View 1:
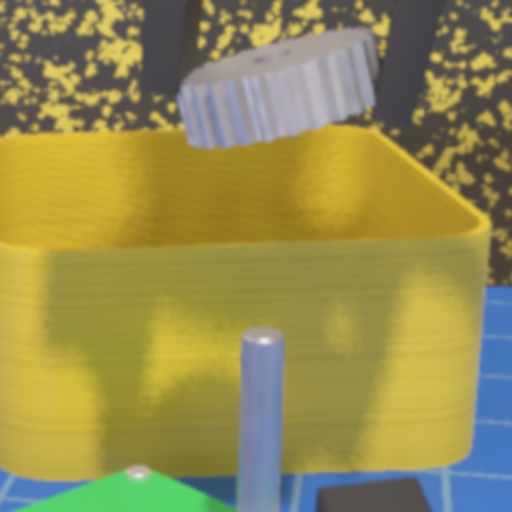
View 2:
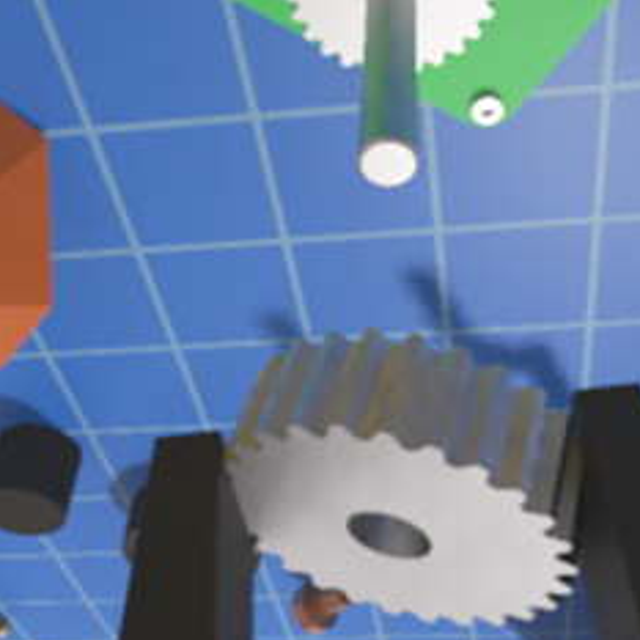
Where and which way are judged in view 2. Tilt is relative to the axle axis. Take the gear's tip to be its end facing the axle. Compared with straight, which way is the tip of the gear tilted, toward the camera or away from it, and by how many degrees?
Toward the camera, 2°
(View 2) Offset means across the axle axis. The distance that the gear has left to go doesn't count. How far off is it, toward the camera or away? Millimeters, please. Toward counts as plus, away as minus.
-3 mm
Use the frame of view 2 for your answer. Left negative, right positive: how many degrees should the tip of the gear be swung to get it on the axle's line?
-14°
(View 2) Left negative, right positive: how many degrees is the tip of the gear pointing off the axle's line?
14°
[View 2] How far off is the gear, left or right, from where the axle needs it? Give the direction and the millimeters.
3 mm right
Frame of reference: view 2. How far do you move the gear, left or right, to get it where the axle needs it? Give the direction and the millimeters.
3 mm left
